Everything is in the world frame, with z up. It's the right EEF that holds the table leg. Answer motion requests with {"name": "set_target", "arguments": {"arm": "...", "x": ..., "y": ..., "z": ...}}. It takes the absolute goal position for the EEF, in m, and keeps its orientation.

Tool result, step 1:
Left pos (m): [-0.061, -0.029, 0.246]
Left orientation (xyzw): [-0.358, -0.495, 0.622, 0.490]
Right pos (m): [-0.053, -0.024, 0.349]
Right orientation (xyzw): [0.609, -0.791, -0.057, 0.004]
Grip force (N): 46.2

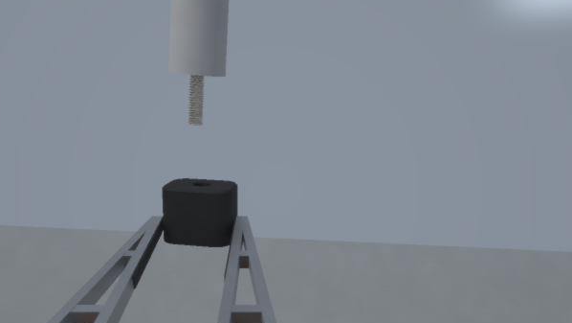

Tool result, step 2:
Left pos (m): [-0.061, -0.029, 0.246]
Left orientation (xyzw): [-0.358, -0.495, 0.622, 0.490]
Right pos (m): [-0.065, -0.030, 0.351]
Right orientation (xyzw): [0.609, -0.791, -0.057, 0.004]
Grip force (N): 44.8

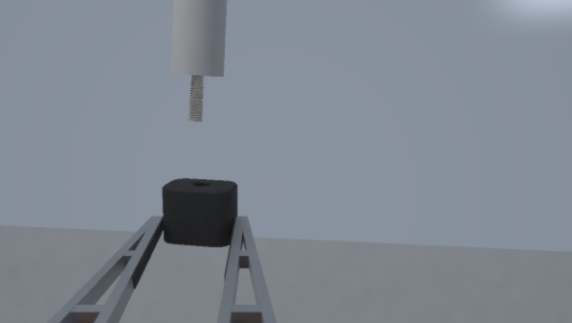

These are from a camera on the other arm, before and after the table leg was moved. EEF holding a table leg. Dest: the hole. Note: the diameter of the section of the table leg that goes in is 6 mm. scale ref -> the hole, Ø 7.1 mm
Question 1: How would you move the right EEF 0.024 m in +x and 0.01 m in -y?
{"name": "set_target", "arguments": {"arm": "right", "x": -0.041, "y": -0.040, "z": 0.351}}
